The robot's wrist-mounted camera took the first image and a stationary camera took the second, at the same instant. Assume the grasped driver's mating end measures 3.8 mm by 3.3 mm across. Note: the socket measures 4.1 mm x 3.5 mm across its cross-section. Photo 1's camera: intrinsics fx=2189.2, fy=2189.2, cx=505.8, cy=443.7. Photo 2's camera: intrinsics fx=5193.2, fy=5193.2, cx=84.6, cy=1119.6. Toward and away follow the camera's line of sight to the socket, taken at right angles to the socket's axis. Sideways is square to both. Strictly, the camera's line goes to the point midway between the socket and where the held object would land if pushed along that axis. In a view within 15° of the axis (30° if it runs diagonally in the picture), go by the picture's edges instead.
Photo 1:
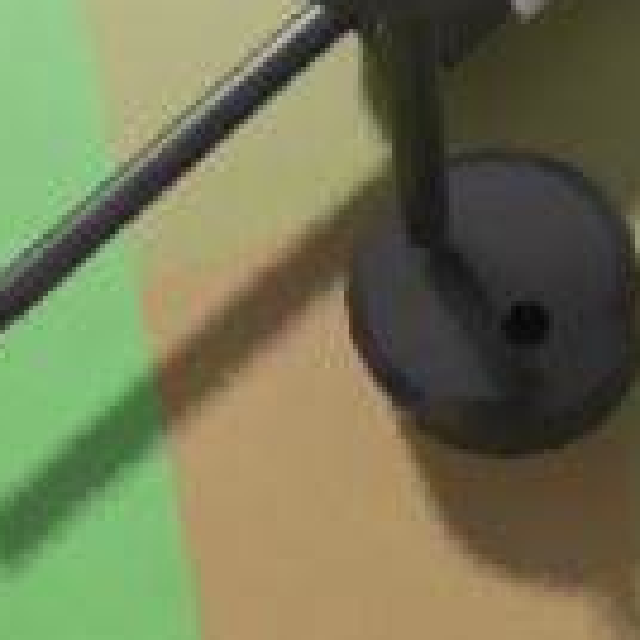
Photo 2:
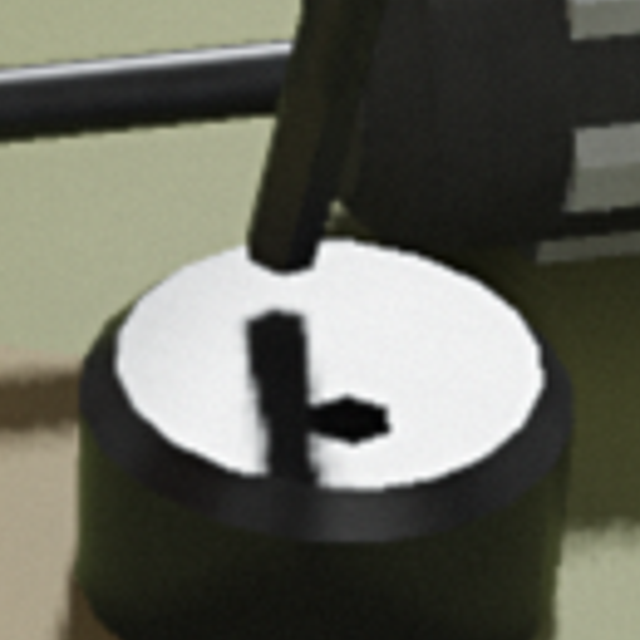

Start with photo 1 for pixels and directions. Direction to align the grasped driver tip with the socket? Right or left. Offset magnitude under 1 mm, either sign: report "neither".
Right
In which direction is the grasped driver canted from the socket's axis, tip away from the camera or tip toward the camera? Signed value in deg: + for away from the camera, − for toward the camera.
-1
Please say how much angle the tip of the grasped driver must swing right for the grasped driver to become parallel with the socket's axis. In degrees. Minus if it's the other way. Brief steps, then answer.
Tip at [425, 230]
30 mm back along its center line: [408, 38]
If it were straight, that would be at [340, 77]
The difference has a component of 79.0 px right
At about 15.79 px/mm, that's 79.0 / 15.79 = 5.0 mm
Its upper end leans asin(5.0 / 30) = 10° that way, so its tip points left
So: 10
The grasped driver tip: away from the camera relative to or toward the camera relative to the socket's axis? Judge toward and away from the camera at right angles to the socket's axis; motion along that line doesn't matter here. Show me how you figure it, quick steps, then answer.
Photo 1: tip at [425, 230], socket at [526, 323]
Photo 2: tip at [279, 258], socket at [350, 420]
Let g be the gap along the axis, d the offset away from photo 1's camera, and s the offset to the right in photo 1
s ≈ -3.5 mm
In photo 1 it looks 9.8 mm out along the axis: 0.31 g + 0.95 d + 0.03 s = 9.8
In photo 2 it looks 7.3 mm out along the axis: 0.81 g + 0.59 d + 0.02 s = 7.3
Solving: g = 2.0 mm, d = 9.8 mm
So: Away
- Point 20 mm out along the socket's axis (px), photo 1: [486, 240]
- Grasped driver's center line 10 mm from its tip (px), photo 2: [325, 78]
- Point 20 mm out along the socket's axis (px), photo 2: [376, 43]
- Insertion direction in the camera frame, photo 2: [-0.02, 0.72, 0.69]
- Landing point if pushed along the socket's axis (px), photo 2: [277, 295]
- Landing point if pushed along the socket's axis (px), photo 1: [430, 238]
